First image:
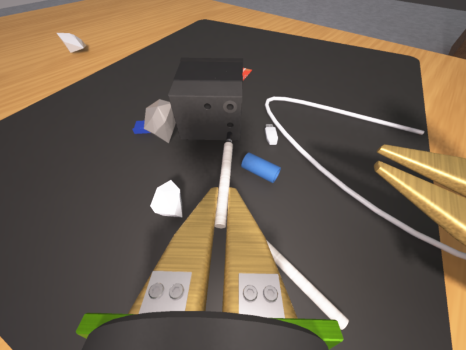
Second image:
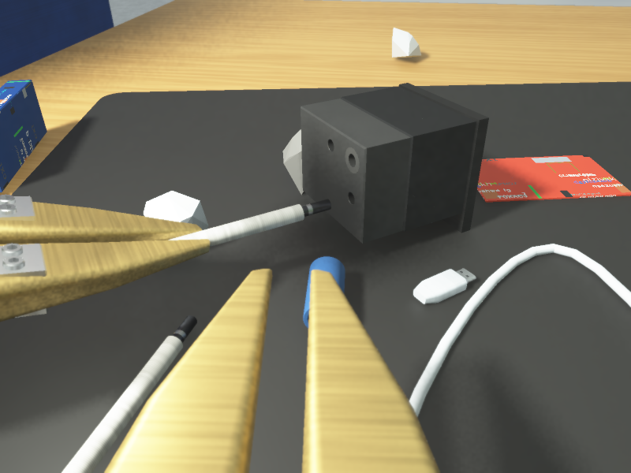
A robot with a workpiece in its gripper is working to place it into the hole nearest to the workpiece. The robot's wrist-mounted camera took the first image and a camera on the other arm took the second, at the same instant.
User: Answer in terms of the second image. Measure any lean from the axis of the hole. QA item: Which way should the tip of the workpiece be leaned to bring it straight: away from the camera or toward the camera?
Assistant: The tip should be leaned 2.8° away from the camera.
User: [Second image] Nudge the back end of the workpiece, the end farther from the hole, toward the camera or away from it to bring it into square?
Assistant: Toward the camera
